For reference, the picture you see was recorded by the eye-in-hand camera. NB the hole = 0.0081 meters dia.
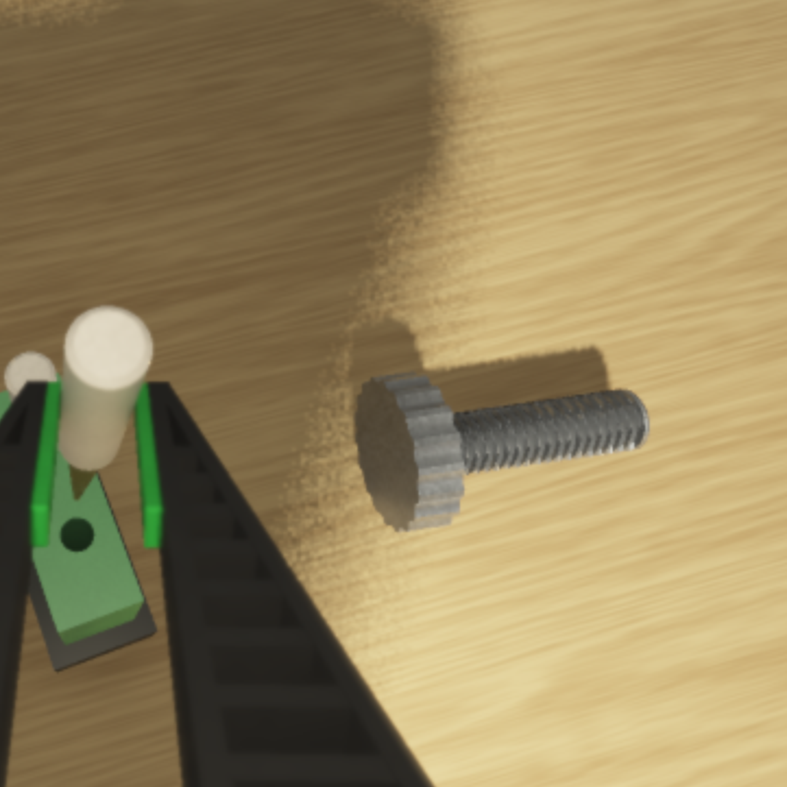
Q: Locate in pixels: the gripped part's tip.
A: (76, 497)
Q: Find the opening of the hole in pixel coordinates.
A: (77, 534)
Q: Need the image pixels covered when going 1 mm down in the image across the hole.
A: 4.3
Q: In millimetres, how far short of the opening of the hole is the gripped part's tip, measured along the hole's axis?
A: Unclear from nearly end-on: roughly 13 to 34 mm. A look from the side would help.
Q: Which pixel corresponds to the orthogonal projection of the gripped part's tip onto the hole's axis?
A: (75, 522)
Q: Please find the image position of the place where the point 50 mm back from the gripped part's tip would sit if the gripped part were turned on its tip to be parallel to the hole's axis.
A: (70, 432)
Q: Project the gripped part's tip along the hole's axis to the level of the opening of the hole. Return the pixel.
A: (78, 511)
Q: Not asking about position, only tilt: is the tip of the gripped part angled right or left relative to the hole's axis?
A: left
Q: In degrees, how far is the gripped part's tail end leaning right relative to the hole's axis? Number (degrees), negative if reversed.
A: 3
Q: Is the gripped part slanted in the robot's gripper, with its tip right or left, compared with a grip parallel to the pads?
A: left
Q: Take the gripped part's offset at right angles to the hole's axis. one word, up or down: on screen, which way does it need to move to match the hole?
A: down
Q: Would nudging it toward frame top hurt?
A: Yes
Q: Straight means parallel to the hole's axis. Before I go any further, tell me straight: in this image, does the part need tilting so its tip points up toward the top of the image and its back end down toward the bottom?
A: No
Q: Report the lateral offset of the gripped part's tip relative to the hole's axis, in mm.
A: 6 mm
